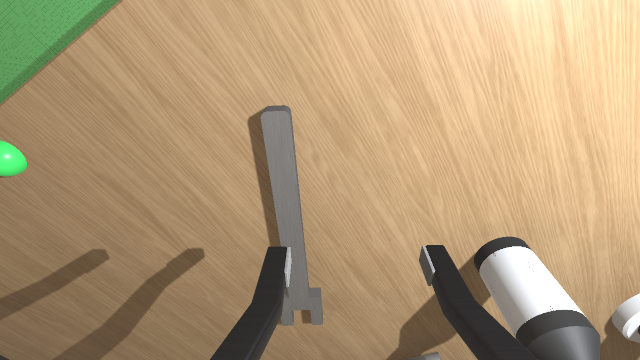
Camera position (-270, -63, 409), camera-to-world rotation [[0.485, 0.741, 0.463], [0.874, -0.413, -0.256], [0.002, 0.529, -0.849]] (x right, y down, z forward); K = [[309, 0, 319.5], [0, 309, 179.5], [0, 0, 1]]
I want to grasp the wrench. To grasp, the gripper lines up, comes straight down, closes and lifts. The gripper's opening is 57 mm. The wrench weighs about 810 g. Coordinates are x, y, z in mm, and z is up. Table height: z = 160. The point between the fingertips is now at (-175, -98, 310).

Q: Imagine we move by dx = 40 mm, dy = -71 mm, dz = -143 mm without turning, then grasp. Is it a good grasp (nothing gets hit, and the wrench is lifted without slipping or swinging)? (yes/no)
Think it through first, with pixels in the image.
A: Open fingertips: (261, 196) and (320, 195)
Their height above the table: 7 mm
Way in: clear.
The fingers overlap it by 7 mm from their tips.
Width at the pads: 23 mm
Once gripped, the pads press on it head-on.
Weight: about 810 g
Center of mass: (293, 247), 67 mm horizontally from the middle of where it's gripped
That's more twist than the pads can resist.
Answer: no
